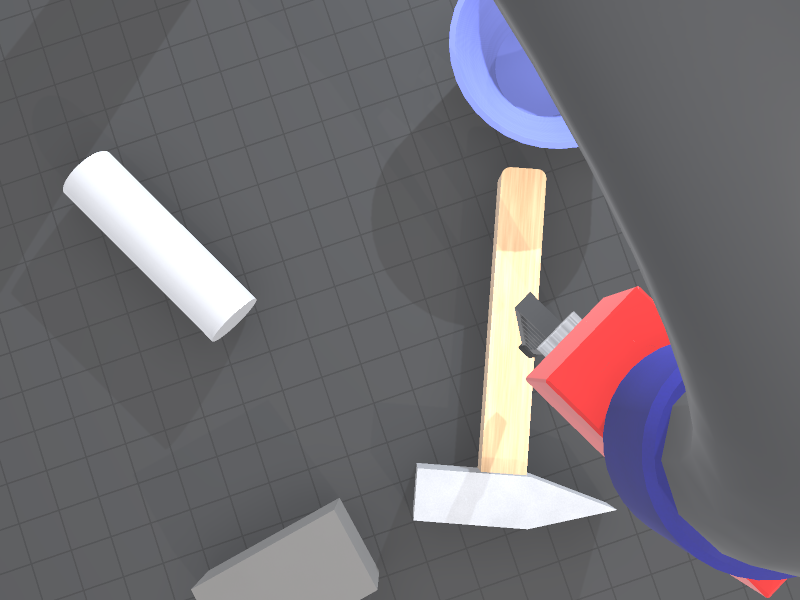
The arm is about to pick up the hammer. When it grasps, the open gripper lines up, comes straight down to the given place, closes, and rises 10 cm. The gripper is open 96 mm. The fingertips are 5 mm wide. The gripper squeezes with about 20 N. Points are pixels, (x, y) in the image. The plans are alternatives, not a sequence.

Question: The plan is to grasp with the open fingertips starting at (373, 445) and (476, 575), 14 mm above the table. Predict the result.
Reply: It slips out as the fingers close.

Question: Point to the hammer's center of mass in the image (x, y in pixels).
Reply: (495, 480)

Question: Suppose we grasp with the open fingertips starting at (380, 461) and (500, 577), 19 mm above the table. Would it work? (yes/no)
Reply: no
